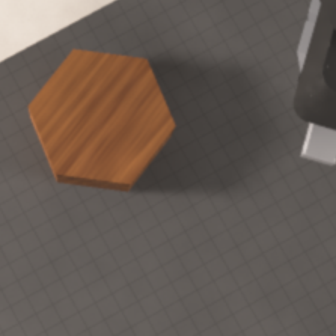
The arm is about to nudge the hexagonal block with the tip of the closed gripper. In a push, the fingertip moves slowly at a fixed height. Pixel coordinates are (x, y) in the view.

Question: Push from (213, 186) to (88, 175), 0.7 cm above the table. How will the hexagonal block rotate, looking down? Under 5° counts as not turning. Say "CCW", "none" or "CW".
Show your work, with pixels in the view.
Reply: In the view, it goes mostly left.
The center of mass is at (101, 121).
The push's line passes below the center of mass.
Pushing left, below the center of mass, turns it clockwise.
Answer: CW
